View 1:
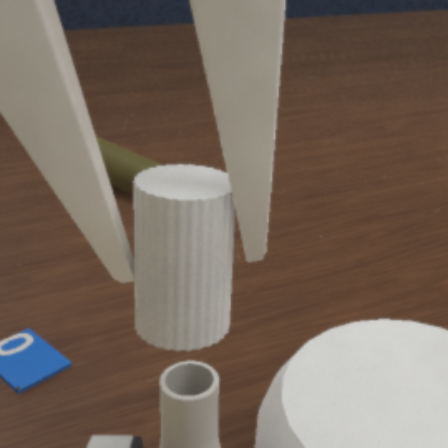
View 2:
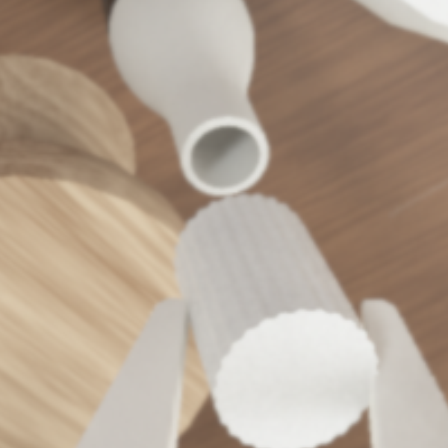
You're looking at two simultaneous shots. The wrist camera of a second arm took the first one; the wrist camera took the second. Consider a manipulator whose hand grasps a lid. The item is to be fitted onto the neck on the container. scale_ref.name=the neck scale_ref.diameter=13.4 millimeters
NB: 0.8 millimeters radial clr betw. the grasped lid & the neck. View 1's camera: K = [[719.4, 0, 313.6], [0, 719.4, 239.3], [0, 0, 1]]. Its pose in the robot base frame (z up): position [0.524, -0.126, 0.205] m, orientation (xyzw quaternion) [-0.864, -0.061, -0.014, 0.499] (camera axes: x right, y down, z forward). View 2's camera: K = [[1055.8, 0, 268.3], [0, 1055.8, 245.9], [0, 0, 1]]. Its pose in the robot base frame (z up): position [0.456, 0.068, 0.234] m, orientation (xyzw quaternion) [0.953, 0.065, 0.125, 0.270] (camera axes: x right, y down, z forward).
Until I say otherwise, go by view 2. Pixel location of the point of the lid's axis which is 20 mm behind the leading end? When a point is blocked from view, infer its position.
(274, 329)
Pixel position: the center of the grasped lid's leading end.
(241, 256)
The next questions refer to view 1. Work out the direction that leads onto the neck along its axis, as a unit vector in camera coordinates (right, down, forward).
[-0.09, 0.86, 0.50]
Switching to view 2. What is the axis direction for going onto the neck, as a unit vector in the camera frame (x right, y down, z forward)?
[-0.20, -0.53, 0.82]
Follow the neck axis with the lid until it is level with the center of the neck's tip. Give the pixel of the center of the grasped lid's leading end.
(218, 188)
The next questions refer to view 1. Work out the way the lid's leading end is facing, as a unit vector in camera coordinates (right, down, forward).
[-0.09, 0.91, 0.41]
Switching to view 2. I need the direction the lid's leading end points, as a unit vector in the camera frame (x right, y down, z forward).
[-0.22, -0.44, 0.87]
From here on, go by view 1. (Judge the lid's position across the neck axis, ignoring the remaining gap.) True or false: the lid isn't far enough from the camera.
True
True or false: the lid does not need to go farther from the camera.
False
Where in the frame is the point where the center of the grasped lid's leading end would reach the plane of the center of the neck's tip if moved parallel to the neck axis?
(183, 395)
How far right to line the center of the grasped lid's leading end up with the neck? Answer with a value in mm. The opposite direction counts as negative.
1.4
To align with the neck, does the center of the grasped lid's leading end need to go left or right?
right
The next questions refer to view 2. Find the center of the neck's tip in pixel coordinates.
(225, 157)
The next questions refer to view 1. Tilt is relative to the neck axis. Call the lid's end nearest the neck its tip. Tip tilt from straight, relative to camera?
6° toward the camera.
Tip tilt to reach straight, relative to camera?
6° away from the camera.
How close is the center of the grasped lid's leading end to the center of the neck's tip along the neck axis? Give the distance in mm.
19.7 mm
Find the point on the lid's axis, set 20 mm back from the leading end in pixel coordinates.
(184, 238)
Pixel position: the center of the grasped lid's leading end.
(182, 324)
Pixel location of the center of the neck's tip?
(189, 379)
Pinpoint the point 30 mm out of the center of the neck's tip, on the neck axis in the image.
(189, 269)
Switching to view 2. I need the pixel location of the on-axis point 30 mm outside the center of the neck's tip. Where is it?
(264, 263)
